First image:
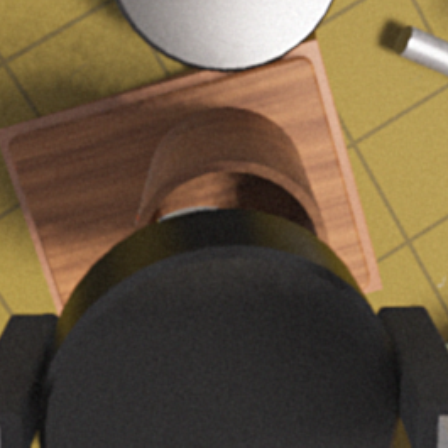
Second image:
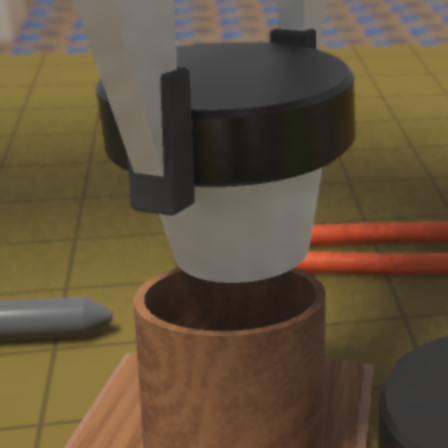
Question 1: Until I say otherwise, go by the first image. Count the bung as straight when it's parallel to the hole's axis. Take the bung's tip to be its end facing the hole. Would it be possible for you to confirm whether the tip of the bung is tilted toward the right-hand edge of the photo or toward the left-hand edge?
It is tilted toward the left-hand edge.
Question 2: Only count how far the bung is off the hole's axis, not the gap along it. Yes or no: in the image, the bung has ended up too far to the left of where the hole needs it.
Yes
